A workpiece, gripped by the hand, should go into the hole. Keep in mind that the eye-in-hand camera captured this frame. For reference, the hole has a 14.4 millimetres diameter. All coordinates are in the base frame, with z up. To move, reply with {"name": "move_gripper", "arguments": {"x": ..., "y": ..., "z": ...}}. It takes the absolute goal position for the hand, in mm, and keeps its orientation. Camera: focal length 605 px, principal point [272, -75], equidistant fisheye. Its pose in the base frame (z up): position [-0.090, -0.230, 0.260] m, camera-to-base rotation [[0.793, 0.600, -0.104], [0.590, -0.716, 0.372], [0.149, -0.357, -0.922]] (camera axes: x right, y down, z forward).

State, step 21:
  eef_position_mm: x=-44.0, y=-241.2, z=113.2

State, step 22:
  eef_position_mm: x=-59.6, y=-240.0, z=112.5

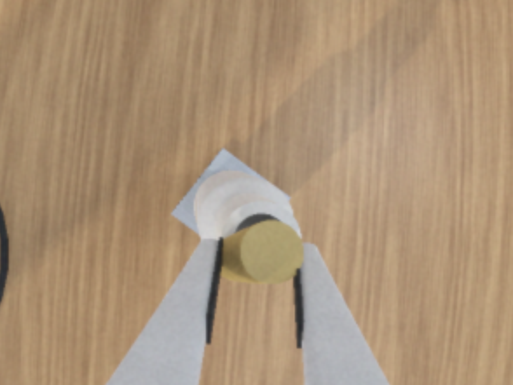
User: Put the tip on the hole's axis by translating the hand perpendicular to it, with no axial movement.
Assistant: {"name": "move_gripper", "arguments": {"x": -57.0, "y": -232.3, "z": 112.5}}
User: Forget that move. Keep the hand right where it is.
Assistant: {"name": "move_gripper", "arguments": {"x": -59.6, "y": -240.0, "z": 112.5}}
